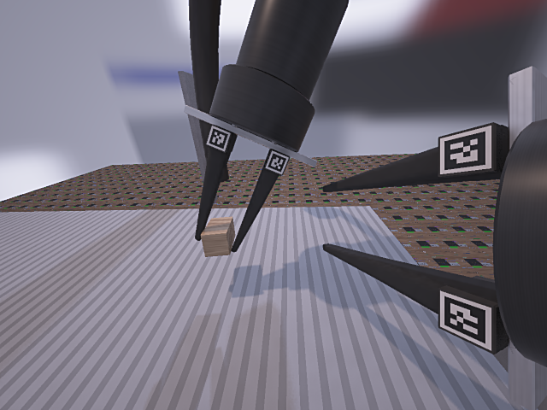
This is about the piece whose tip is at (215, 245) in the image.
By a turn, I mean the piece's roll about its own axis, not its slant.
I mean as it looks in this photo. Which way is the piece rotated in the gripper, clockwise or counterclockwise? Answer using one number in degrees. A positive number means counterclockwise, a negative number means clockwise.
+25.6
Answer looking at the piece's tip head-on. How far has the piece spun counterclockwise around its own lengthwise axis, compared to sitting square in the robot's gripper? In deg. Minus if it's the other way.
+25.6
